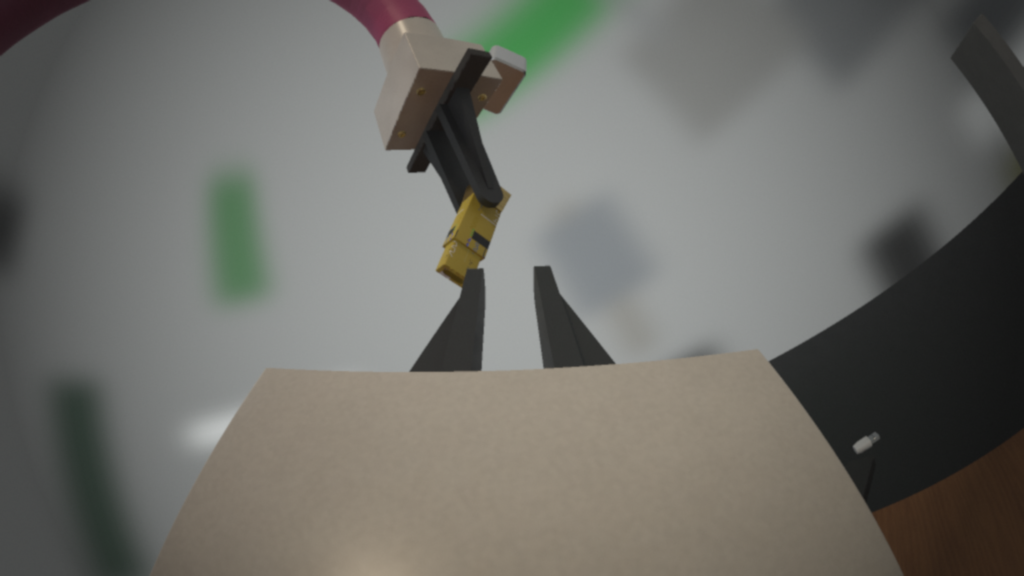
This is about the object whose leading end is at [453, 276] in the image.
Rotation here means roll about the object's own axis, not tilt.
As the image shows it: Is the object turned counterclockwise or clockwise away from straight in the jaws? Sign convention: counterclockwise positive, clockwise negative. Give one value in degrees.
-10
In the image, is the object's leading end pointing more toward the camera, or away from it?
toward
